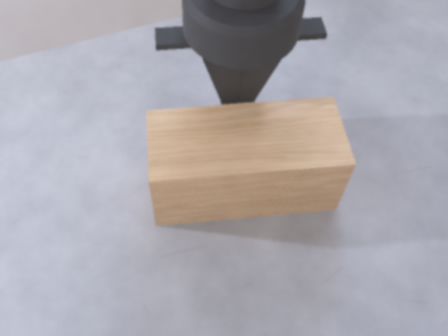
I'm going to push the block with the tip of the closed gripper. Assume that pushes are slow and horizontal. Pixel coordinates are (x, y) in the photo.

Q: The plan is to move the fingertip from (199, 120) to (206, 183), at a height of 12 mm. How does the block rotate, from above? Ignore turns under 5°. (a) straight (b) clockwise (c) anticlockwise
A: c
